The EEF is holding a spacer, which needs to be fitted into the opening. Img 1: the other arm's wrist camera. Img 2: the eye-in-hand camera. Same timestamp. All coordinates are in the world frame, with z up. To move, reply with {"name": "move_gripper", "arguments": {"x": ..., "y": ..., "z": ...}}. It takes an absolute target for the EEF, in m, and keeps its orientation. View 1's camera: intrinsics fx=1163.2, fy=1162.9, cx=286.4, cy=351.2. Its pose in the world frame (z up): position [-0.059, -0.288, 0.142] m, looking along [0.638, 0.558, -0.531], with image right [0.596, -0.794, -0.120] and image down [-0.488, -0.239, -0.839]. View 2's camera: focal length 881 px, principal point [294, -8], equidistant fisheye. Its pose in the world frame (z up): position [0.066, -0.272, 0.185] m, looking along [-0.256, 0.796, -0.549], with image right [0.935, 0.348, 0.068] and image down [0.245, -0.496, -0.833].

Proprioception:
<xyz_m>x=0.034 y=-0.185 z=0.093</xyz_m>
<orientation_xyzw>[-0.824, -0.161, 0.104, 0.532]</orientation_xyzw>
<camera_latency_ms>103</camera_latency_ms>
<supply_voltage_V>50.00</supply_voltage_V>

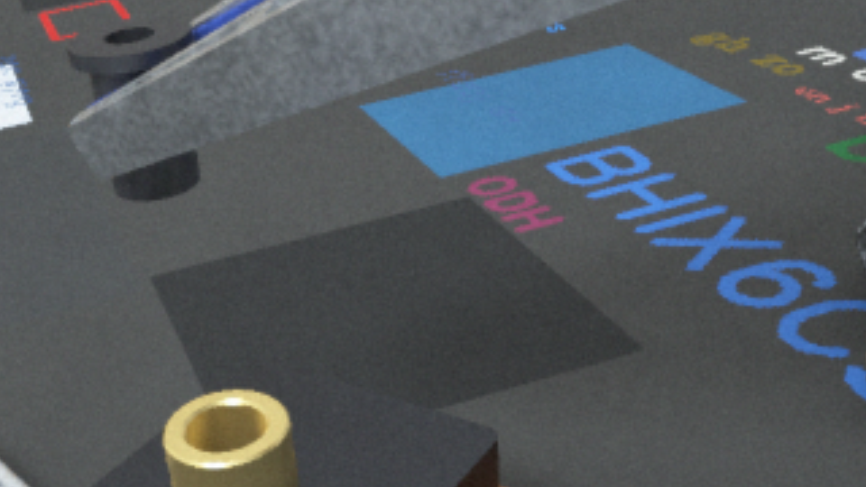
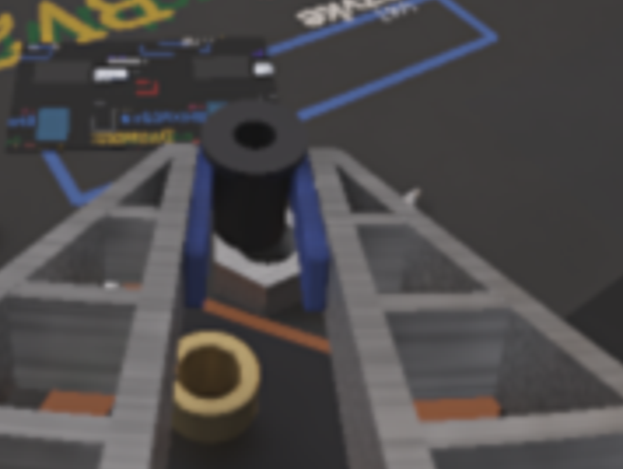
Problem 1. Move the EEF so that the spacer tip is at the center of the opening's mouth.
{"name": "move_gripper", "arguments": {"x": 0.031, "y": -0.193, "z": 0.060}}

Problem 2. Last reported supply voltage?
50.00 V
